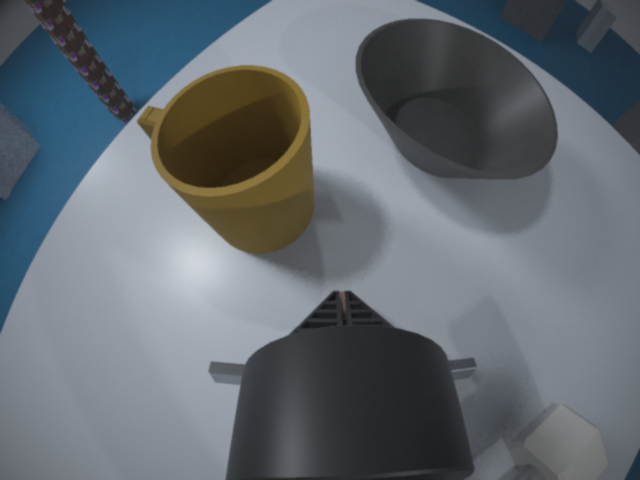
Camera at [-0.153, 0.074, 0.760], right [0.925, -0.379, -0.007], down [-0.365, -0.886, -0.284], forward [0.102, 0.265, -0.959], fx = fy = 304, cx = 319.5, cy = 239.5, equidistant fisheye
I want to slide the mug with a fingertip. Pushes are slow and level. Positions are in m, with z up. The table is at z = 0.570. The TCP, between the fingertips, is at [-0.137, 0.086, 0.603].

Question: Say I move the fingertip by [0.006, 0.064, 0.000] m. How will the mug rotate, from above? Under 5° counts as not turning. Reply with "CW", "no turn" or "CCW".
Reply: CCW

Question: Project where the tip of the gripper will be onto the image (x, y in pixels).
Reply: [305, 186]

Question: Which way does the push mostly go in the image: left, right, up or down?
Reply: up
